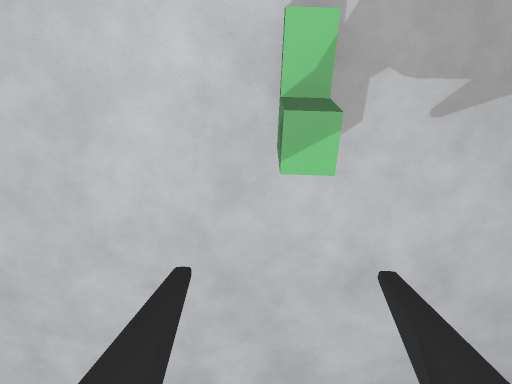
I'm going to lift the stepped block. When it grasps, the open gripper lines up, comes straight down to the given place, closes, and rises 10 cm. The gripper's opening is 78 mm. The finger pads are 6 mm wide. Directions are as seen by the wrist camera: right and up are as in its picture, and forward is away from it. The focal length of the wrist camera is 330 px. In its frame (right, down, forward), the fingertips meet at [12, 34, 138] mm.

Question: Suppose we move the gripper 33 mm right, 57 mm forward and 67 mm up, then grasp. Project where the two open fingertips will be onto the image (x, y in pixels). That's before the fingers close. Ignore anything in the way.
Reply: [265, 135] and [397, 136]

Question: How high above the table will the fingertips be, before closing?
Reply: 29 mm

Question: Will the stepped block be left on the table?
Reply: No.
